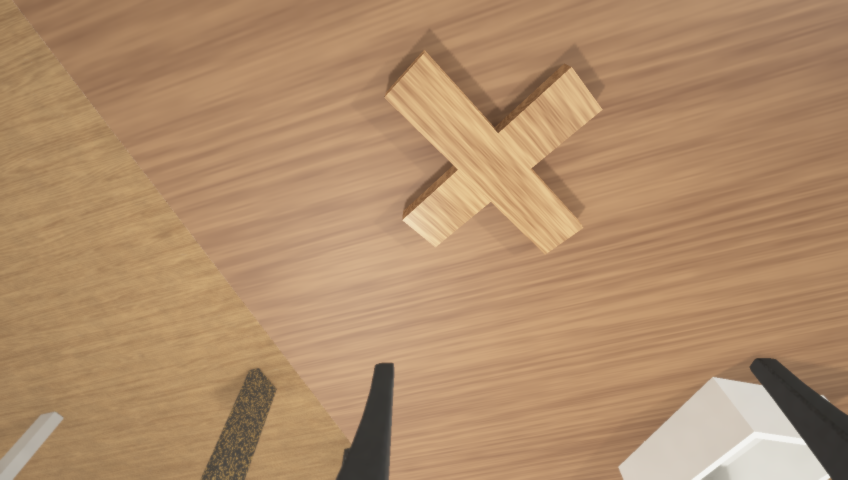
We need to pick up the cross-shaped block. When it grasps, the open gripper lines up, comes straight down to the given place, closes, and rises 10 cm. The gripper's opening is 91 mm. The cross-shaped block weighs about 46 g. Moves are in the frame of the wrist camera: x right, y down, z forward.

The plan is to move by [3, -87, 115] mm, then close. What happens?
It's held firmly, and lifts cleanly.

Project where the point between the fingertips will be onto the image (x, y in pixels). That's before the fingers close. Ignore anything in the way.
[497, 140]

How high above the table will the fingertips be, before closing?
7 mm
